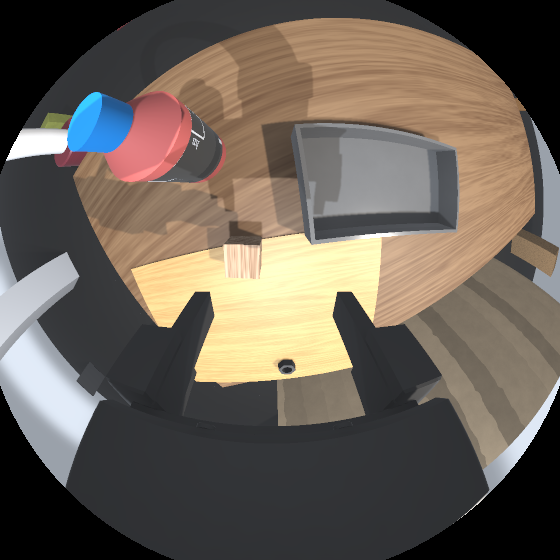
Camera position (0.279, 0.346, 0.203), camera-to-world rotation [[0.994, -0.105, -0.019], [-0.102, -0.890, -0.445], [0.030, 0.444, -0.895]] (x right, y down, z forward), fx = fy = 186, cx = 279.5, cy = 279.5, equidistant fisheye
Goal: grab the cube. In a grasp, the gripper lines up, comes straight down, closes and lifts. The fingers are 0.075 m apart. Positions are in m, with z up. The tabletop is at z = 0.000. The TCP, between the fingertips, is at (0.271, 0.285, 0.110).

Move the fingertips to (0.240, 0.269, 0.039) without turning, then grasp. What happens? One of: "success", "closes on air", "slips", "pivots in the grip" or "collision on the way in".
closes on air

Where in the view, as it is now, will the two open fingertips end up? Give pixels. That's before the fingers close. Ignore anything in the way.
(208, 280) and (281, 280)

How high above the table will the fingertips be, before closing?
0.039 m

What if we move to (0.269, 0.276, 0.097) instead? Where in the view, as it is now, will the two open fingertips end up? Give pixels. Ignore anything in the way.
(217, 303) and (325, 303)

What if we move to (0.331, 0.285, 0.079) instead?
(302, 272) and (389, 273)

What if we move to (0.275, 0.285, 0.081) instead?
(228, 281) and (327, 281)

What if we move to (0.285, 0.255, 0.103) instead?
(245, 330) and (346, 327)

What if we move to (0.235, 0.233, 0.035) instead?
(214, 306) and (280, 307)

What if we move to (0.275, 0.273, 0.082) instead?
(231, 294) and (328, 294)

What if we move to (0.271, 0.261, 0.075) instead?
(232, 303) and (321, 303)

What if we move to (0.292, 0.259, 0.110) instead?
(253, 332) and (359, 328)
